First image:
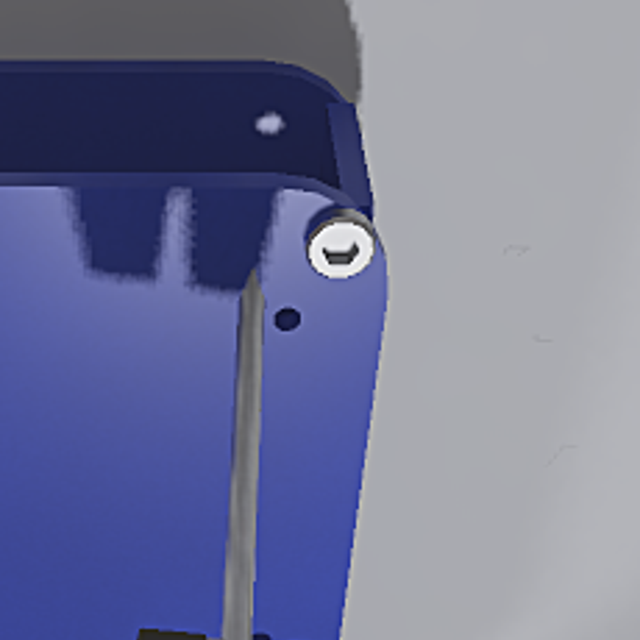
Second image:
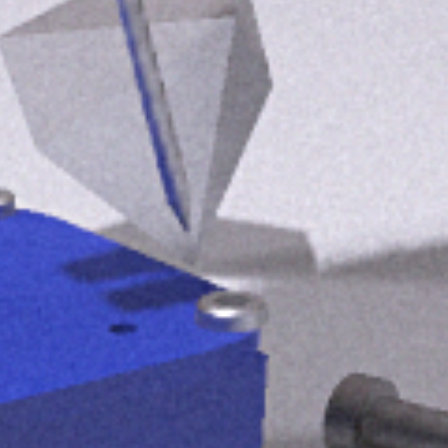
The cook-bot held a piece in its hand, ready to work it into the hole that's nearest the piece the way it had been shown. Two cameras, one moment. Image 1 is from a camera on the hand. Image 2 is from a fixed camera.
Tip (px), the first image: (253, 269)
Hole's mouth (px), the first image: (287, 319)
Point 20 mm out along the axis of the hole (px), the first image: (300, 442)
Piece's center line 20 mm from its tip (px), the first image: (245, 447)
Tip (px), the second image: (187, 232)
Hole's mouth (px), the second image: (122, 328)
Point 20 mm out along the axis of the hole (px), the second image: (135, 119)
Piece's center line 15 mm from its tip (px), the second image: (152, 93)
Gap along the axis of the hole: 6.5 mm
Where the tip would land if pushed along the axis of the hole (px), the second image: (183, 297)
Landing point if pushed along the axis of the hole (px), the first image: (250, 233)
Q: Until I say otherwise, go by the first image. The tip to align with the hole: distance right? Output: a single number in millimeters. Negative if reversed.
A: 2.8
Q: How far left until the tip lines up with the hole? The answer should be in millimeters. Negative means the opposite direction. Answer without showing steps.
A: -2.8
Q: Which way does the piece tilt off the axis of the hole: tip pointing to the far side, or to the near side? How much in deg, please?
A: 17° to the near side
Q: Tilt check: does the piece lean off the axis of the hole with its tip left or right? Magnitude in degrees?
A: 6° right
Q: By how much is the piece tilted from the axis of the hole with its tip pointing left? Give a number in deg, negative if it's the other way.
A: -6
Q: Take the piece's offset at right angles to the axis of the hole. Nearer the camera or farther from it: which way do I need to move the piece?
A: Farther from it.
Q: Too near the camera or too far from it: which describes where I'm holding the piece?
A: Too near the camera.
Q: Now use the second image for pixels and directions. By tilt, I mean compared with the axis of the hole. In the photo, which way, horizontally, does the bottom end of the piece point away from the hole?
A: Right
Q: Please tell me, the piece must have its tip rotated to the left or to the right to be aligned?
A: To the left.
